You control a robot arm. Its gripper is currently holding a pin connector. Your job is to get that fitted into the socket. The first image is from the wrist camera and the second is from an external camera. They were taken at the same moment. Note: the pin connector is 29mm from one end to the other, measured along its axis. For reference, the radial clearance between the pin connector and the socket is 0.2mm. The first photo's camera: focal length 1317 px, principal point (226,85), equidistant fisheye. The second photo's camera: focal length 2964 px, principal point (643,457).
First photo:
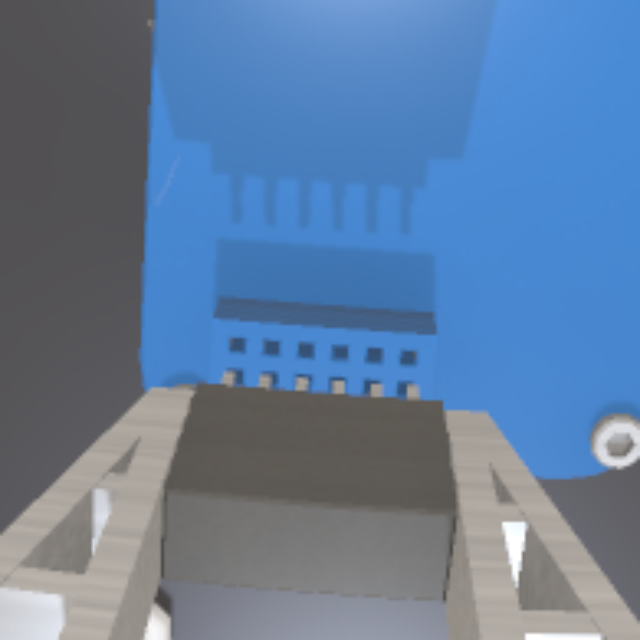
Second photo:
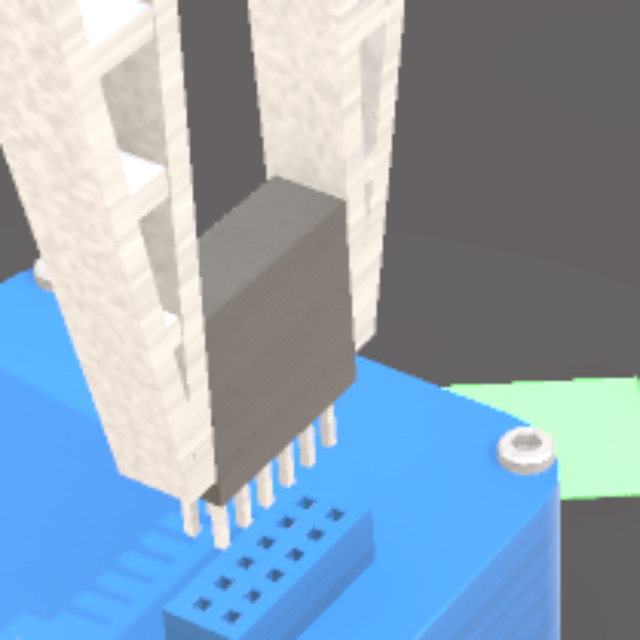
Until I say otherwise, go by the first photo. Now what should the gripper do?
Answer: It's lined up and straight, so guide it straight in.
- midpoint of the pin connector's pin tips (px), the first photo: (319,401)
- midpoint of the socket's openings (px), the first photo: (321,368)
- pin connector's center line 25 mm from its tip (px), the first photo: (308,524)
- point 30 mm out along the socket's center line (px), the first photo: (310,502)
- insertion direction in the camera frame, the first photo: [0.10, -0.16, 0.98]
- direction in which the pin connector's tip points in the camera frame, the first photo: [0.10, -0.16, 0.98]
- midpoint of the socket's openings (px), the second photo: (269,557)
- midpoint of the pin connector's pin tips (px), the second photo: (262,487)
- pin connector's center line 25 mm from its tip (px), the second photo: (242,280)
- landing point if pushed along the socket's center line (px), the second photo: (268,556)
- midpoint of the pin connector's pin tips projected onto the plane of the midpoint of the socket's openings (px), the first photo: (322,367)
